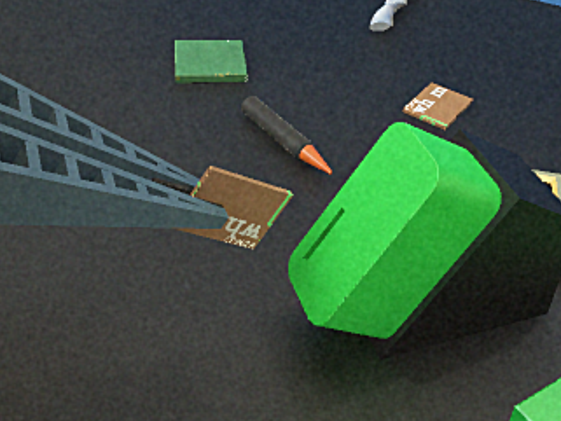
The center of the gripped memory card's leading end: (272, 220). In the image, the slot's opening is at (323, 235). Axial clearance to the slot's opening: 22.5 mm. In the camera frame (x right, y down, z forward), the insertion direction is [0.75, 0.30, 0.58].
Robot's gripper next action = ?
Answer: It's lined up and straight, so slide it straight in.
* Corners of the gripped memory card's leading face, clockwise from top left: (291, 191), (293, 195), (254, 249), (252, 245)
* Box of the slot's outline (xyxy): [302, 206, 345, 263]
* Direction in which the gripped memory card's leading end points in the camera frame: [0.75, 0.30, 0.58]
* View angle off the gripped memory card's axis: 55°
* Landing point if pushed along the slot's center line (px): (323, 235)
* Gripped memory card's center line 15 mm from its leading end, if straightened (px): (235, 210)
